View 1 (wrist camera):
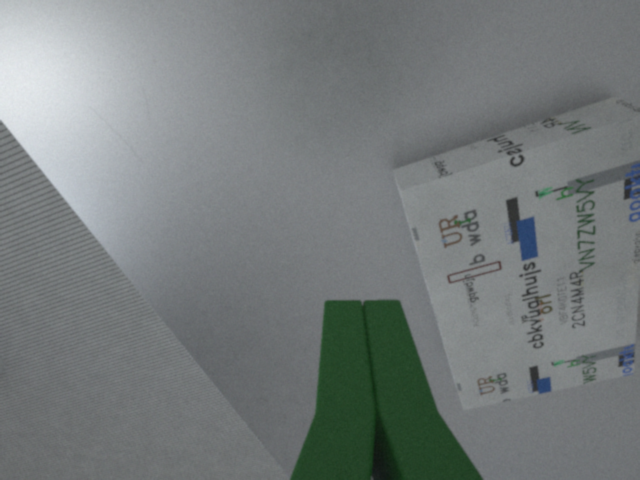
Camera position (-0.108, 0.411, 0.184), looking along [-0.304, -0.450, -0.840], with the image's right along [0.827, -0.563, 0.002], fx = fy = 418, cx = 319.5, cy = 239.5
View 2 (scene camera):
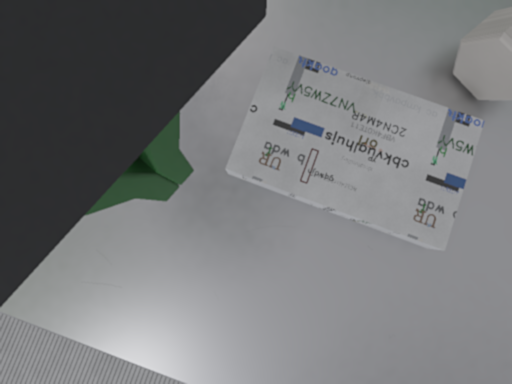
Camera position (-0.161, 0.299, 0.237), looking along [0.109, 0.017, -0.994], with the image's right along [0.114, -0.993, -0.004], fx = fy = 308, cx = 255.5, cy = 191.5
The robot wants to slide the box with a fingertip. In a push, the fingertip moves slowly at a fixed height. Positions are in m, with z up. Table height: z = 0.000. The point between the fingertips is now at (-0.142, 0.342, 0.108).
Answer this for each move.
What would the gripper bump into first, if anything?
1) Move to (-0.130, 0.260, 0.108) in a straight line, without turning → Nothing
